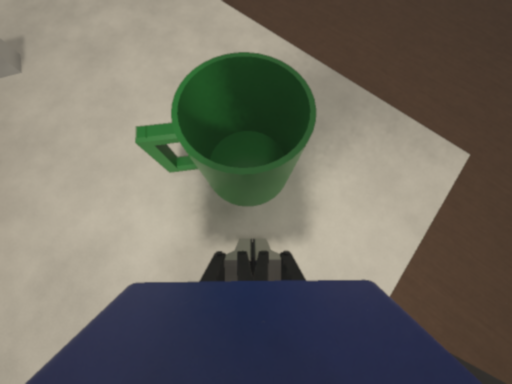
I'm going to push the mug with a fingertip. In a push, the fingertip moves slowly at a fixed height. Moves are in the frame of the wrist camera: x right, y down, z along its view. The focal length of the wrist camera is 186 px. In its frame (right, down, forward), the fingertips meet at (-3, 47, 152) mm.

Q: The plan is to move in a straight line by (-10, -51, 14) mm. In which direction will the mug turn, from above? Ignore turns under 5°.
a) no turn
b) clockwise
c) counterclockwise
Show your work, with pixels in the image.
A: The push goes from (252, 249) to (242, 187).
In the image, it goes mostly up.
The center of mass is at (239, 149). Projected to the push's height, it's at (241, 161).
The push's line passes through the center of mass.
Pushing up, through the center of mass, slides it with almost no turn.
Answer: a
